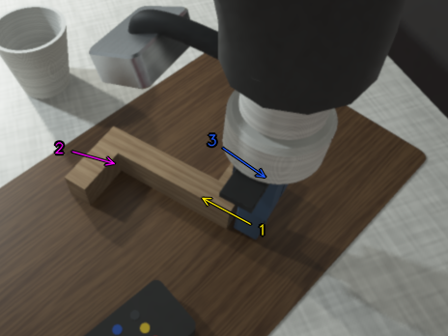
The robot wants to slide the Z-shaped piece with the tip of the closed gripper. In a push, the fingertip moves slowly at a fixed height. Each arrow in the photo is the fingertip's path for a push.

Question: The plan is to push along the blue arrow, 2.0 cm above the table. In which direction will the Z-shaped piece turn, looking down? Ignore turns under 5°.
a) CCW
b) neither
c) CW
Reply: c
